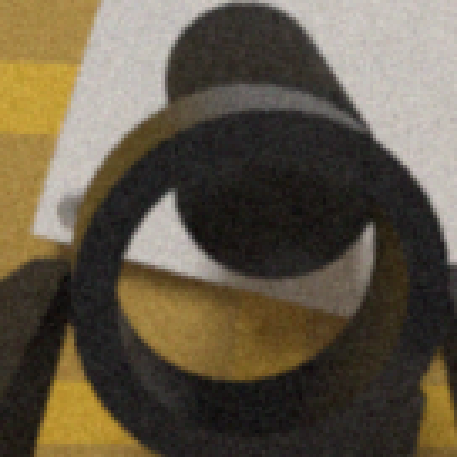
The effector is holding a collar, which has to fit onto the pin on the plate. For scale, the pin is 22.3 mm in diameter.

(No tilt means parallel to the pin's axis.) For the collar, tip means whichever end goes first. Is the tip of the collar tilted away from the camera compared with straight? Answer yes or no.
yes
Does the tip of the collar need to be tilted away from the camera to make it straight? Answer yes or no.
no
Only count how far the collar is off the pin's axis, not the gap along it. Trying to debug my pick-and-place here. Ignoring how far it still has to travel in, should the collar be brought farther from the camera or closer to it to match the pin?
Farther
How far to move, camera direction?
1 mm away from the camera.
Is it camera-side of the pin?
Yes.
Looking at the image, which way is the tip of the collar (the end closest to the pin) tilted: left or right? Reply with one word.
left
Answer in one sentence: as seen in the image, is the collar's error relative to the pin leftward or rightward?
Its error is leftward.
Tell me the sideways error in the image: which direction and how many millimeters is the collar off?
Left, 5 mm
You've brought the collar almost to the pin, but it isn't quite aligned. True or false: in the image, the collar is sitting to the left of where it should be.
True
